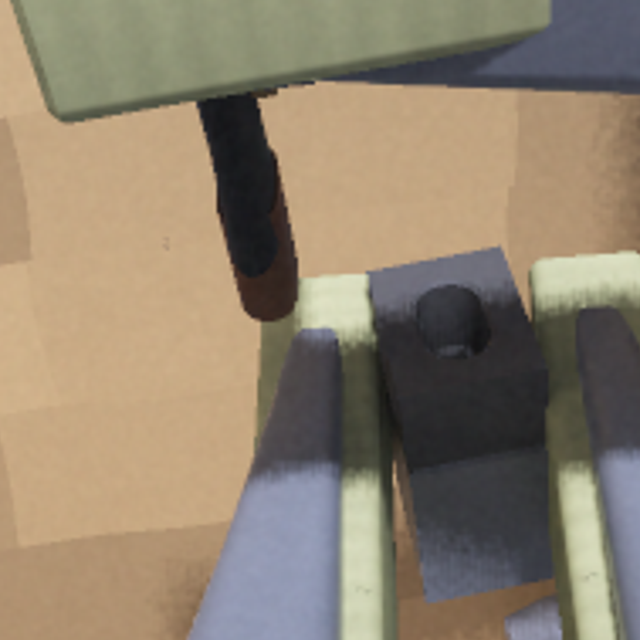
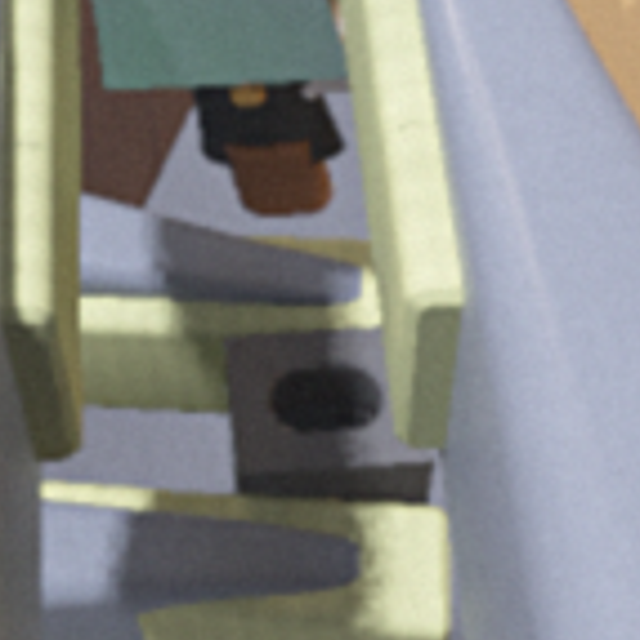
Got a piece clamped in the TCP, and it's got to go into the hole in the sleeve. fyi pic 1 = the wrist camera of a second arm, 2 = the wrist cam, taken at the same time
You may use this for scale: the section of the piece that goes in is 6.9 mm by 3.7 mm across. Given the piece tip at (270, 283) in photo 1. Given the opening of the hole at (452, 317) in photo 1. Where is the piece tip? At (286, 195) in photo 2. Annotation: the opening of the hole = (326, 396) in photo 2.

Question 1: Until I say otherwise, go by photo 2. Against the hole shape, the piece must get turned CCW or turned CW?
CCW
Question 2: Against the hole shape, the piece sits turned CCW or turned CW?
CW
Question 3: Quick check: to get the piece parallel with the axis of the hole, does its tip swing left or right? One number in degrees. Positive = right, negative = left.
-8
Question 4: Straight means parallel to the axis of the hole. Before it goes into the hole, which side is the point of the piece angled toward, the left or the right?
It's angled toward the right.
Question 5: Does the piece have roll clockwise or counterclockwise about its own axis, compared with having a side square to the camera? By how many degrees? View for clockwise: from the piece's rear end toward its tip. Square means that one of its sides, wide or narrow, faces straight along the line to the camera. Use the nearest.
15° clockwise
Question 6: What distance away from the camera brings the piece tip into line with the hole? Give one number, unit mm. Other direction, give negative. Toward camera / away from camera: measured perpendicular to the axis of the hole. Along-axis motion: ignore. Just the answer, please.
-11.7
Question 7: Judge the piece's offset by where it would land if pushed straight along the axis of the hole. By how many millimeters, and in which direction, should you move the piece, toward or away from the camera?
11.7 mm toward the camera
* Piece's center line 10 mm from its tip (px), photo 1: (245, 175)
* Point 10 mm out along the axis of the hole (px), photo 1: (442, 205)
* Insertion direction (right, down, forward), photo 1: [0.12, 0.73, 0.67]
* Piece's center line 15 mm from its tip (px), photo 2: (253, 79)
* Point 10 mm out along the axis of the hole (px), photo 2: (328, 331)
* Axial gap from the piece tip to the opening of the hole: 7.4 mm
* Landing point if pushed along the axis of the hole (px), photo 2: (286, 245)
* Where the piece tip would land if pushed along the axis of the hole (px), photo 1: (286, 363)
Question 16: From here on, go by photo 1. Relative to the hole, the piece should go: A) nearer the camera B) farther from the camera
B
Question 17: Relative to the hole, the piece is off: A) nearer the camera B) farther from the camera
A
